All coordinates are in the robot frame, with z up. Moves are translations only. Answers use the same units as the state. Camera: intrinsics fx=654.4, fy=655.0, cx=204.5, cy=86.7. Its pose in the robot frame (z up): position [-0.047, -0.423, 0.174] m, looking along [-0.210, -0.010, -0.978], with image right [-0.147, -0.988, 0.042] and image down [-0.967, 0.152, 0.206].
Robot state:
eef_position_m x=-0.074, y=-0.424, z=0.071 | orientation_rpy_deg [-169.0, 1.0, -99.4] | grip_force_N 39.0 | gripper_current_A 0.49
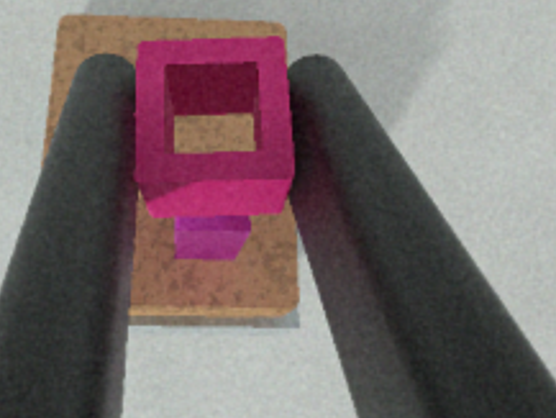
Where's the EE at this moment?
x=-0.074, y=-0.424, z=0.071
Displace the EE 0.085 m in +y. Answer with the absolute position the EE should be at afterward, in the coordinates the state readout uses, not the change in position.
x=-0.074, y=-0.339, z=0.071
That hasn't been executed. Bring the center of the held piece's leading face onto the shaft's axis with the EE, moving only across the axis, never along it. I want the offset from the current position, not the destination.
x=-0.003, y=0.000, z=0.002
